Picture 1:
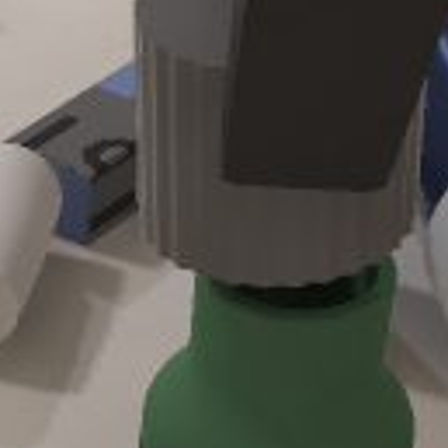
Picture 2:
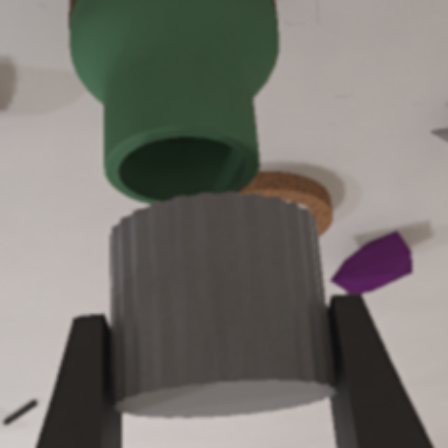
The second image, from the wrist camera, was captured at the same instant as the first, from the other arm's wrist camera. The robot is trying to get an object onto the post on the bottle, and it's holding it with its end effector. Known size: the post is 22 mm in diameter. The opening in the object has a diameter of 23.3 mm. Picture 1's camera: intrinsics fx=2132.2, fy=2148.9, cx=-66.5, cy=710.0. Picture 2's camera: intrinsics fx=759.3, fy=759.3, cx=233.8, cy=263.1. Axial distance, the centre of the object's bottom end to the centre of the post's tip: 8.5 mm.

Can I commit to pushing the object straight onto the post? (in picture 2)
No. Swing the object's back end 4.4 degrees nearer to the camera, pivoting on its leading end. Shift the object 4 mm to the left and 3 mm nearer to the camera. Then push it straight on.
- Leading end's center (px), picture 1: (276, 211)
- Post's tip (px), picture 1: (296, 263)
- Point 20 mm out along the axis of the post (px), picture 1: (317, 94)
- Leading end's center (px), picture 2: (213, 235)
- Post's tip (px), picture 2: (183, 172)
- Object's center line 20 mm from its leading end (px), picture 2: (223, 377)
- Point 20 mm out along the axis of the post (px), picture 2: (190, 305)
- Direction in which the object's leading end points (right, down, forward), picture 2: [-0.07, -0.94, 0.32]
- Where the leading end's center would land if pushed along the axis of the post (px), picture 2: (209, 182)
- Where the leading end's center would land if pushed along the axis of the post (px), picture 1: (268, 281)
